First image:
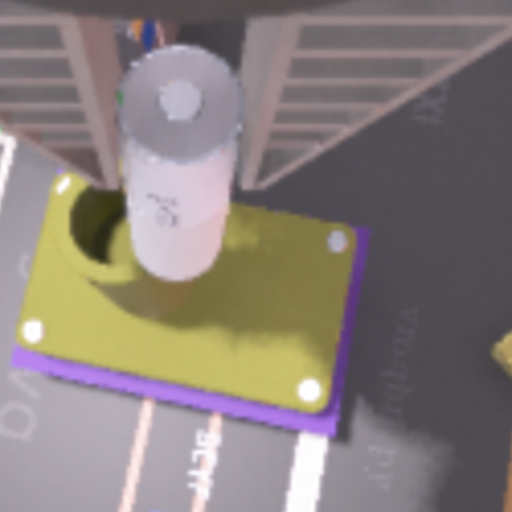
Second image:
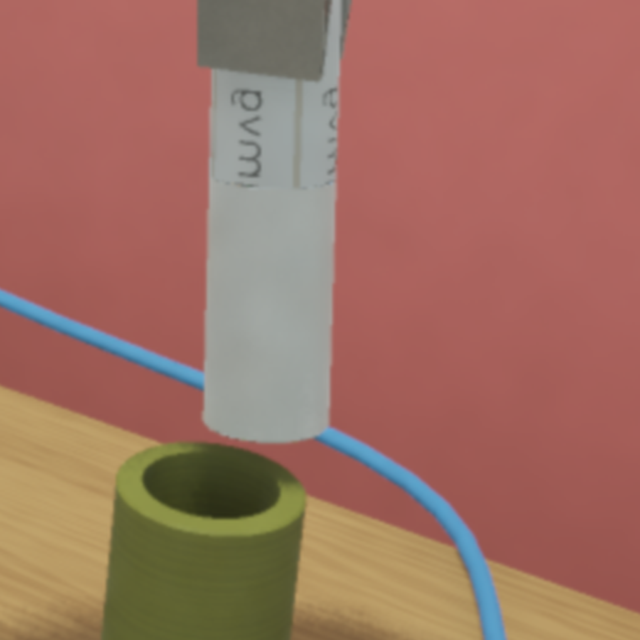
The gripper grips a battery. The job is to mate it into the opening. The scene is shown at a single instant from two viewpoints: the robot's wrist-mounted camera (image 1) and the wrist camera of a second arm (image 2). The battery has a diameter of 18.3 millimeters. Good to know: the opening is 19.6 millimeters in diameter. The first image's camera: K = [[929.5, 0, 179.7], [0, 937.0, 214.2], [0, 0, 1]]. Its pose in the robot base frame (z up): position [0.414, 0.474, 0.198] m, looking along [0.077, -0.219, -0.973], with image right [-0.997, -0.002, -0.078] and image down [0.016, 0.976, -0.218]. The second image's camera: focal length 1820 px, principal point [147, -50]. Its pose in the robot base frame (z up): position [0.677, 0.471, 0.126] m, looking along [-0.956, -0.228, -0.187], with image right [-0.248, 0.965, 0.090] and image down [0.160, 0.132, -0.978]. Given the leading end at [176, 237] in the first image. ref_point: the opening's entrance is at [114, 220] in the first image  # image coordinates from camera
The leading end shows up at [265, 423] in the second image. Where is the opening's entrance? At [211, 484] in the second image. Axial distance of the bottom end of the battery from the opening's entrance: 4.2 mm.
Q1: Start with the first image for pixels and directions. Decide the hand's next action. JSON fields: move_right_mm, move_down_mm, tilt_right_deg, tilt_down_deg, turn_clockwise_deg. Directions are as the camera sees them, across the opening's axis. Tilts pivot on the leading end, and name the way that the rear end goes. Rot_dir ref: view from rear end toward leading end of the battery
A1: {"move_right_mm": -13.7, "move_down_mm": -4.8, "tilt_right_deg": -5, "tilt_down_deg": 5, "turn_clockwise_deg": 0}
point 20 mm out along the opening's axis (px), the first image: [98, 197]
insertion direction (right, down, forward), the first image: [0.08, 0.22, 0.97]
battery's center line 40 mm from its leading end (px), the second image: [273, 152]
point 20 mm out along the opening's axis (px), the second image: [225, 350]
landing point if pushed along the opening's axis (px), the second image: [262, 449]
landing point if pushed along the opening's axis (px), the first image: [178, 241]
